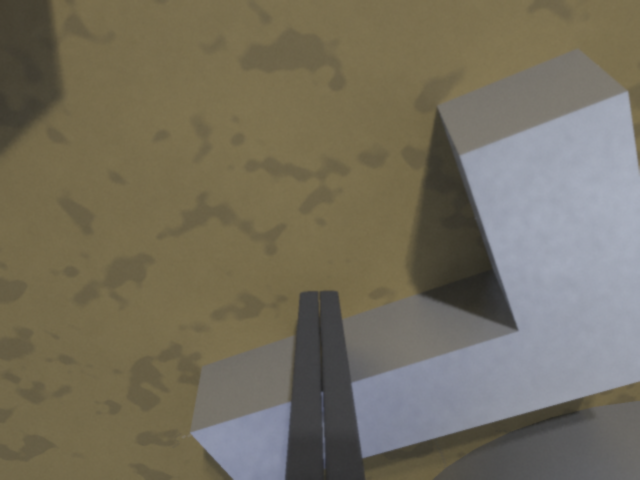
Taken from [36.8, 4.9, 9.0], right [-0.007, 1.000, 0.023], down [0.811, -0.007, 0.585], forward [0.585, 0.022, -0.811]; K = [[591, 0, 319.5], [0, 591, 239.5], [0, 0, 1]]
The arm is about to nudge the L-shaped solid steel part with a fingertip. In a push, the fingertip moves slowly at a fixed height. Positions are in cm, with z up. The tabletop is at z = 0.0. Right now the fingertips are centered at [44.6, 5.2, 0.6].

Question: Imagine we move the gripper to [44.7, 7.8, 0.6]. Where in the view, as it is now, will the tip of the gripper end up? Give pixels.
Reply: [452, 314]

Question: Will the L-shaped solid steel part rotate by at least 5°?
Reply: Yes
